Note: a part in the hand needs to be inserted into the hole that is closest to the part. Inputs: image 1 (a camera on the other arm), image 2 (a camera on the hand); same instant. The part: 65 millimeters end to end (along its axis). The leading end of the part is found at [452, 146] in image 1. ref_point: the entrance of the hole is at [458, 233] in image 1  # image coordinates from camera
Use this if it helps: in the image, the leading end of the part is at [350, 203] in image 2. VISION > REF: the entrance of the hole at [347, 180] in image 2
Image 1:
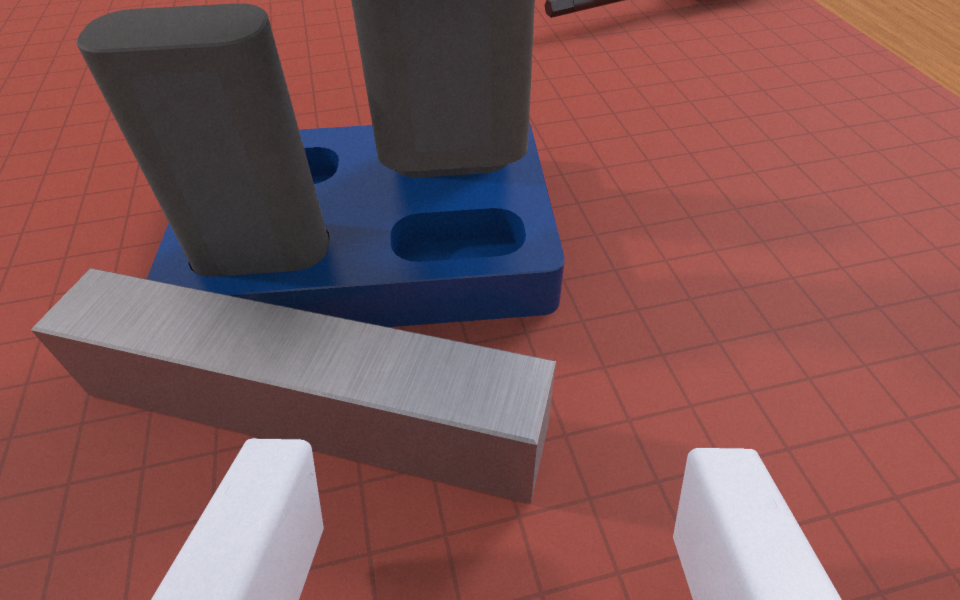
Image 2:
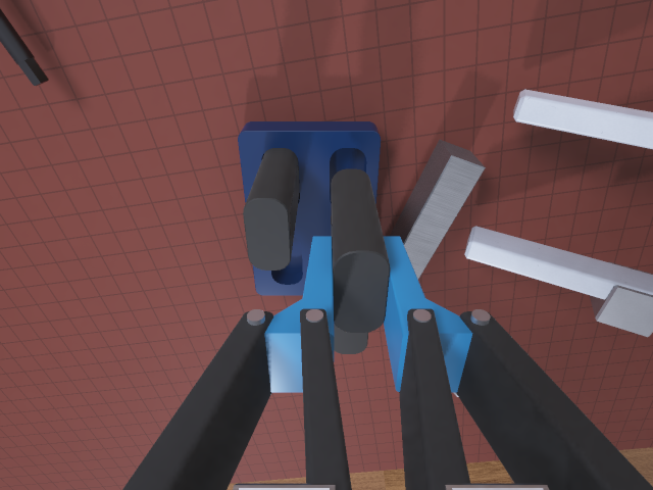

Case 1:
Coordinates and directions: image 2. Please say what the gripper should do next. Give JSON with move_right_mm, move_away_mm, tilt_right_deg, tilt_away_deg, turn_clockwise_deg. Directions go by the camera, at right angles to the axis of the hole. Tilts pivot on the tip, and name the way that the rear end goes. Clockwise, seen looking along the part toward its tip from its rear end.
{"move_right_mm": 0.0, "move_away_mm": 0.0, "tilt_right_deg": 0, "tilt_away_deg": 0, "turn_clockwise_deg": 0}
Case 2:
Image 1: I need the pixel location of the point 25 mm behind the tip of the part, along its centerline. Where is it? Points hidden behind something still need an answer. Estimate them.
[445, 34]
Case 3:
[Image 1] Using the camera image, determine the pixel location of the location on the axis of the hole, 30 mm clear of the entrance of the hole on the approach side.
[451, 129]
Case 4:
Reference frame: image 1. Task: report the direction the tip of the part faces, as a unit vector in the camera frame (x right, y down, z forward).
[0.02, 0.67, 0.74]
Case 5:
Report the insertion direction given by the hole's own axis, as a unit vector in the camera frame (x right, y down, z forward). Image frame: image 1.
[0.02, 0.67, 0.74]
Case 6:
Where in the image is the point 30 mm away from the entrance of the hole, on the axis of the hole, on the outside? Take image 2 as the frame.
[350, 207]
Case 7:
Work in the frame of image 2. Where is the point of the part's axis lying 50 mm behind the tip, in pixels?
[357, 267]
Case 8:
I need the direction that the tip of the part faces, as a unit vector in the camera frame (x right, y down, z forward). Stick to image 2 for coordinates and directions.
[0.00, -0.53, 0.85]
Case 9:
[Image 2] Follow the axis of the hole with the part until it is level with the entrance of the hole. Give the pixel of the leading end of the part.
[347, 180]
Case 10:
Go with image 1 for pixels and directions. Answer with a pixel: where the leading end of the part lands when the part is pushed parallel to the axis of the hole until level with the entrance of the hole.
[458, 233]
